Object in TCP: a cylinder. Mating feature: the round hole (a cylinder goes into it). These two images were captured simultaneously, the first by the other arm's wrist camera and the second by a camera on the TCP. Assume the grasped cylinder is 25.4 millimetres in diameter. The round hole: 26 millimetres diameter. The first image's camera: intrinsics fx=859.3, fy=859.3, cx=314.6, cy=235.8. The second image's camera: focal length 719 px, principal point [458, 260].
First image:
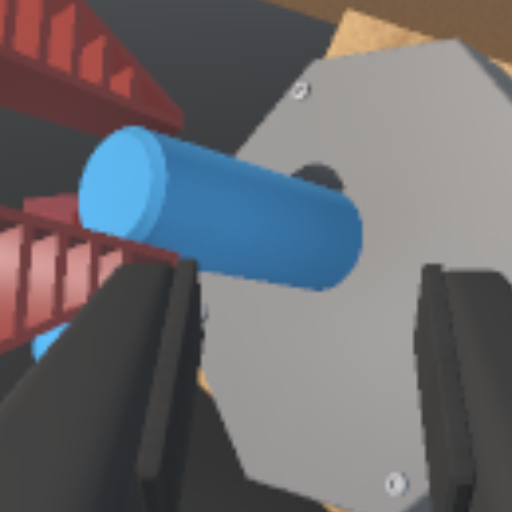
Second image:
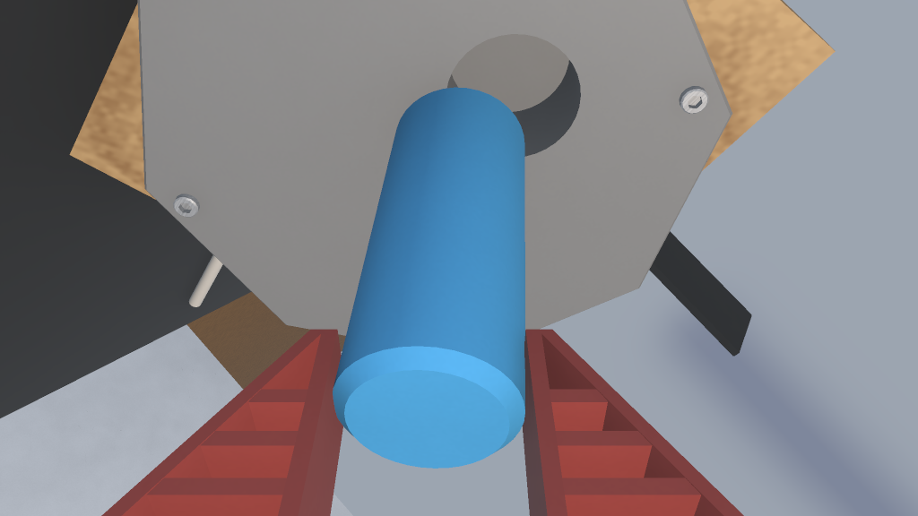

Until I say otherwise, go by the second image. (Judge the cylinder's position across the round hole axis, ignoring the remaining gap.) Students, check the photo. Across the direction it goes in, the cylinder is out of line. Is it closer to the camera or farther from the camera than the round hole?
Farther
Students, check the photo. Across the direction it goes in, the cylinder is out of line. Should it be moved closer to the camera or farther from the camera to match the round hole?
Closer
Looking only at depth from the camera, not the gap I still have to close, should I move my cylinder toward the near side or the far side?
Toward the near side.
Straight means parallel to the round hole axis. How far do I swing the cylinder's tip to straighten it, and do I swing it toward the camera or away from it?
3°, away from the camera
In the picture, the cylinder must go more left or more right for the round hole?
More right
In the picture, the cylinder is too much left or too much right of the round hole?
Too much left
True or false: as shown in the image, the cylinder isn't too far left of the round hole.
False
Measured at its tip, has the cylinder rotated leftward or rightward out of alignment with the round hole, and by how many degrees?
Rightward, 3°
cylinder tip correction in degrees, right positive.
-3
